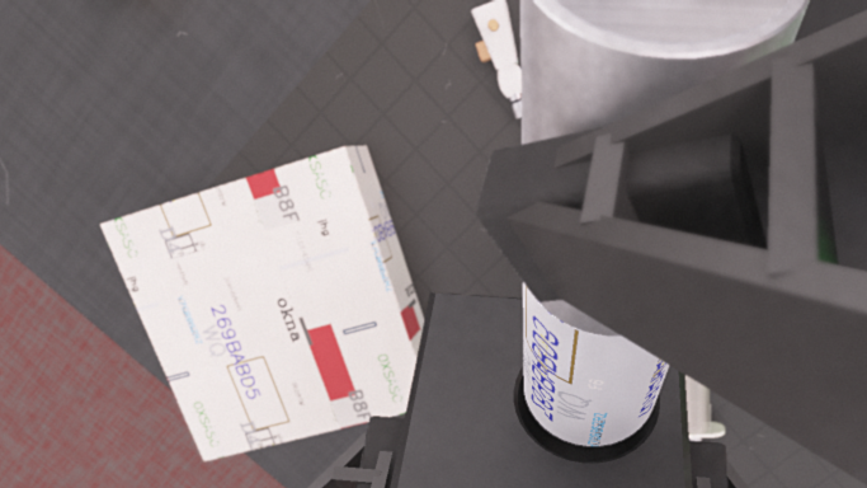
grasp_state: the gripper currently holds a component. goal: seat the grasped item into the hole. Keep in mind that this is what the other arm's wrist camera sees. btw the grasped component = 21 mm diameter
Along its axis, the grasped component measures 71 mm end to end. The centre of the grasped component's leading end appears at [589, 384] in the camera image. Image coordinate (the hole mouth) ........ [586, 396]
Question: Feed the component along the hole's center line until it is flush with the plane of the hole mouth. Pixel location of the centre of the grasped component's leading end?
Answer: [587, 396]
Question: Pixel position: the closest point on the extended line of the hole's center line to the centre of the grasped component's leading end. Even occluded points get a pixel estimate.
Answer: [588, 384]
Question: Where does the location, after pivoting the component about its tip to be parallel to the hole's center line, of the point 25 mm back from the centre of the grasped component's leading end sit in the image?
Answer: [606, 284]
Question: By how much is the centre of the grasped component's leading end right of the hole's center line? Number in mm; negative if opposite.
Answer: 0.2
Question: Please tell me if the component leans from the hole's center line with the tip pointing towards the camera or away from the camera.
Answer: away
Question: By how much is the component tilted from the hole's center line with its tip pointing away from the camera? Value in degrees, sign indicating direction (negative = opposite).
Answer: 5.4
